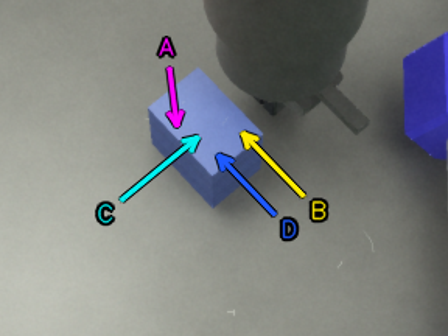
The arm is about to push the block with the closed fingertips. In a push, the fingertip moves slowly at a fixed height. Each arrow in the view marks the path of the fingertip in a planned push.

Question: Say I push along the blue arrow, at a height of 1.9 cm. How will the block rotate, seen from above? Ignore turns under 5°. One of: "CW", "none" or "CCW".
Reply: none
